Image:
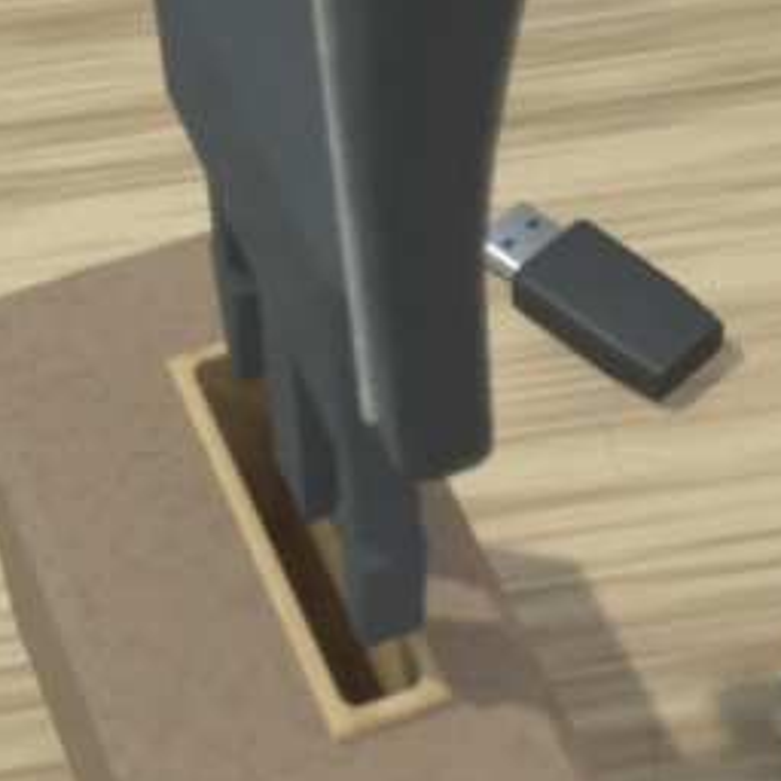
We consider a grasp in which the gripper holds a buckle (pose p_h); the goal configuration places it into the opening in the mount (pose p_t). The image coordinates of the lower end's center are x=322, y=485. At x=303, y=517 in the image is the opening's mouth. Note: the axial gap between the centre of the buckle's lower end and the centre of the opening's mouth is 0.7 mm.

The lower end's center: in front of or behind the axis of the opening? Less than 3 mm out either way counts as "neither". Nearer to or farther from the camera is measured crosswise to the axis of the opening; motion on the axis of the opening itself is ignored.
neither
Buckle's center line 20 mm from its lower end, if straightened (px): x=308, y=312
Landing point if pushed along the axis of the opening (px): x=322, y=491
